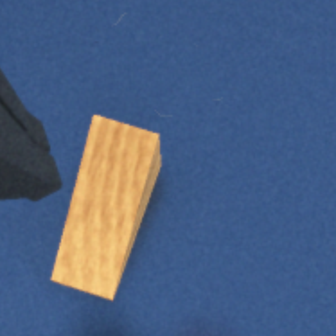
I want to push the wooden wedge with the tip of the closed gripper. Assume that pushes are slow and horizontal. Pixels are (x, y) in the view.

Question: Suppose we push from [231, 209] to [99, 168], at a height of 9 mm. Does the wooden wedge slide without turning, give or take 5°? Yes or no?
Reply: No
